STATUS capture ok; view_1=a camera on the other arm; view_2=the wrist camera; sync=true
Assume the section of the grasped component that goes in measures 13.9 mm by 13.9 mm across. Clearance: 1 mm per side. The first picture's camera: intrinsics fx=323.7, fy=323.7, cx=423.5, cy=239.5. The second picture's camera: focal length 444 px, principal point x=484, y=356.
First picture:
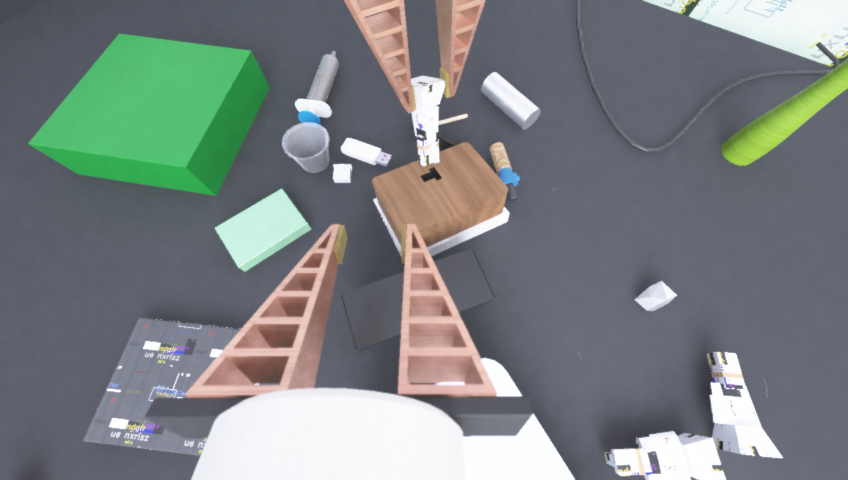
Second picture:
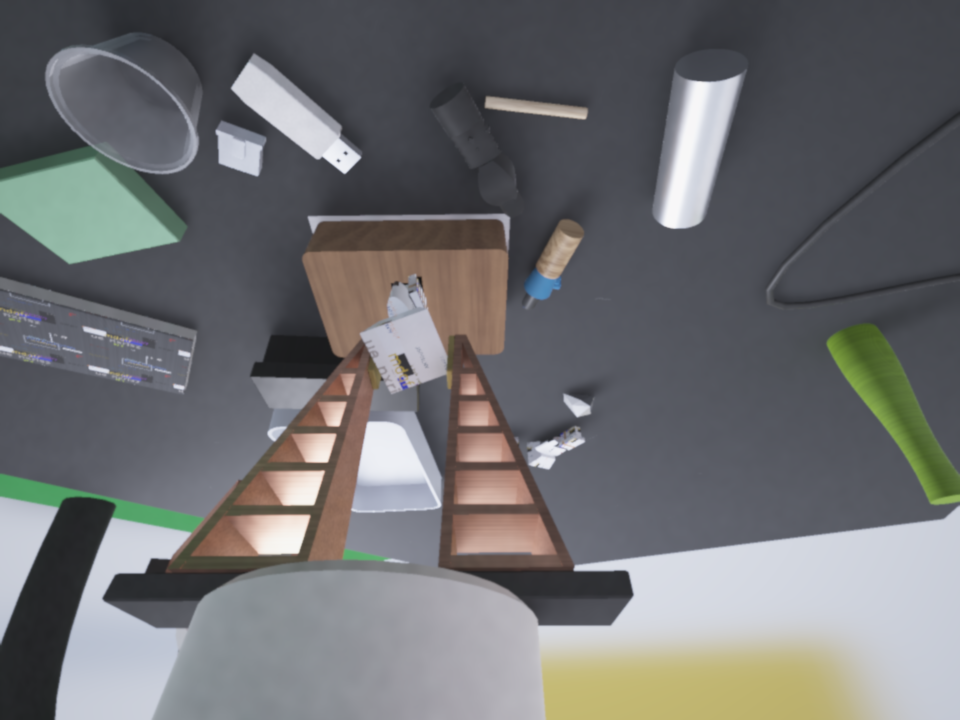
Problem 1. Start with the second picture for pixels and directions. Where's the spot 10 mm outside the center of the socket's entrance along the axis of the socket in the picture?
x=405, y=302
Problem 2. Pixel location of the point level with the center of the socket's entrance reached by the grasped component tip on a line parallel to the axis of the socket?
x=409, y=279
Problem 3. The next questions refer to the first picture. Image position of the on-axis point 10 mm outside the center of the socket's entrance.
x=429, y=167
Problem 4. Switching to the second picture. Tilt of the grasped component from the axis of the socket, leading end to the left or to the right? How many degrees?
Left, 3°
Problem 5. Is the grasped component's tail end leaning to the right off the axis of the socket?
Yes
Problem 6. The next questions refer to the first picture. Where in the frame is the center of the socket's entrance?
x=430, y=175
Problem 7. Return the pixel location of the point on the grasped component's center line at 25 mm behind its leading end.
x=425, y=133
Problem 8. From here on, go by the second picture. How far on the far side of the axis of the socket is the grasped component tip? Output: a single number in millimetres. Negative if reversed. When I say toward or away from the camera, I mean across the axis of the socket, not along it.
-6.4
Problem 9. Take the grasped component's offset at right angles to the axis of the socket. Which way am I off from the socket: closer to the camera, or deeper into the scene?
Closer to the camera.
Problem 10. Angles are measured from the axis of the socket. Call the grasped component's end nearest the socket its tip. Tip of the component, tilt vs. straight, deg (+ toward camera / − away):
-18°
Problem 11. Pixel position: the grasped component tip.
x=407, y=291
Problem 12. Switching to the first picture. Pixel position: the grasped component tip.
x=427, y=162
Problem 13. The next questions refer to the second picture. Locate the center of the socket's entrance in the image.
x=407, y=289
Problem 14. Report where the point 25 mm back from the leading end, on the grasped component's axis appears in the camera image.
x=407, y=311
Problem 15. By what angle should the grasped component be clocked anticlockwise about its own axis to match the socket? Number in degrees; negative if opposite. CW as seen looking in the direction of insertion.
-16
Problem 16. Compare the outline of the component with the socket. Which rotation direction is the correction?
Clockwise
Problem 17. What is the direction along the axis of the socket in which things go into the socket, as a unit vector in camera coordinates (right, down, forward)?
[-0.03, -0.71, 0.70]
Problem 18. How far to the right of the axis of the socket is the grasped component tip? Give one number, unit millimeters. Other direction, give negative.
0.0
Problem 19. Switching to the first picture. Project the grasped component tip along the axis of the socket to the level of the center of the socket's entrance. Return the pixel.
x=428, y=170
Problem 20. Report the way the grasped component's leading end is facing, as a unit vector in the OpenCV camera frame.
[0.08, 0.78, 0.62]
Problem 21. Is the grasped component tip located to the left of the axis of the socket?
Yes
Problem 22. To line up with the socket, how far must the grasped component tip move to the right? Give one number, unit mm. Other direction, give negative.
1.1
